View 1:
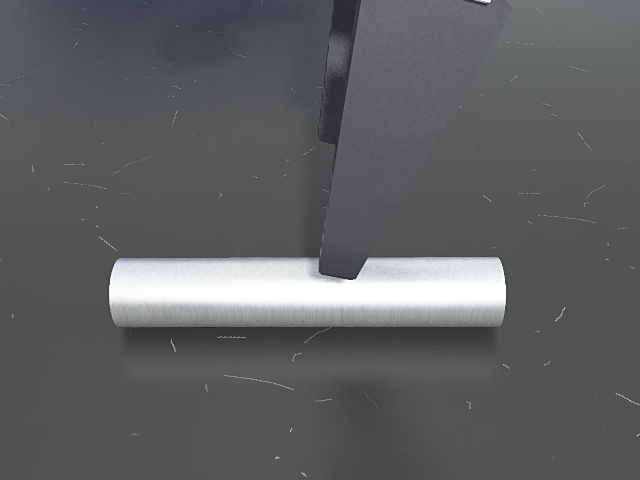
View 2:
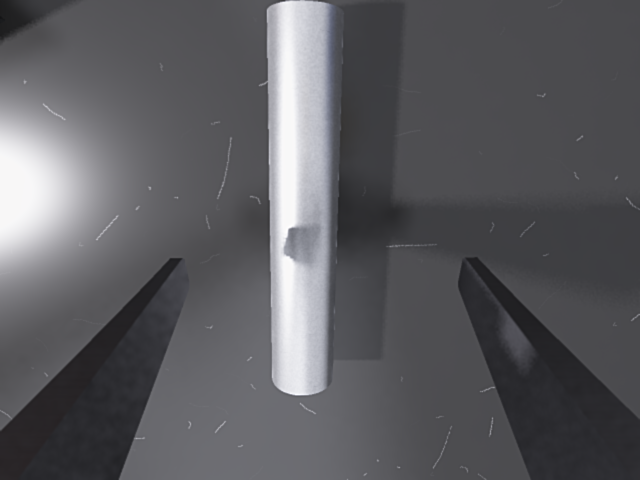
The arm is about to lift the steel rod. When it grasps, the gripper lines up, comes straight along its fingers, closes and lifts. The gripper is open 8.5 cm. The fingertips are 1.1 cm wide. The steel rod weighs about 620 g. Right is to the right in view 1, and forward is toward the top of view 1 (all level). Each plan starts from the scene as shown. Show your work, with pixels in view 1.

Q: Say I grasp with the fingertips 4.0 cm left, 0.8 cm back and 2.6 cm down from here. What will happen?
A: Open fingertips: [237, 209] and [213, 353]
Their height above the table: 2.4 cm
Way in: clear.
The fingers overlap it by 0.4 cm from their tips.
They meet a corner or a slope.
That's too steep for friction to hold.
Answer: It slips out of the fingers as they lift.

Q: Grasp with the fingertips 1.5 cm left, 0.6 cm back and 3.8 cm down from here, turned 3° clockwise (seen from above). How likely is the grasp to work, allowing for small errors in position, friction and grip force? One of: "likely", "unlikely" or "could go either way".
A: Open fingertips: [283, 374] and [302, 230]
Their height above the table: 1.2 cm
Way in: clear.
The fingers overlap it by 1.6 cm from their tips.
Width at the pads: 2.6 cm
Once gripped, the pads press on it head-on.
Weight: about 620 g
Center of mass: [307, 292]
The pads can hold that.
Answer: likely

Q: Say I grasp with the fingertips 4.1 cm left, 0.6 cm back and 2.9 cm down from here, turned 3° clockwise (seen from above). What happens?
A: Open fingertips: [203, 353] and [241, 211]
Their height above the table: 2.2 cm
Way in: clear.
The fingers overlap it by 0.7 cm from their tips.
They meet a corner or a slope.
That's too steep for friction to hold.
Answer: It slips out of the fingers as they lift.

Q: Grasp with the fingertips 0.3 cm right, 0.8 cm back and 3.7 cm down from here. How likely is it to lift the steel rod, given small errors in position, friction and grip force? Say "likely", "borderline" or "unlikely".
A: Open fingertips: [339, 228] and [347, 374]
Their height above the table: 1.3 cm
Way in: clear.
The fingers overlap it by 1.5 cm from their tips.
Width at the pads: 2.6 cm
Once gripped, the pads press on it head-on.
Weight: about 620 g
Center of mass: [307, 292]
The pads can hold that.
Answer: likely
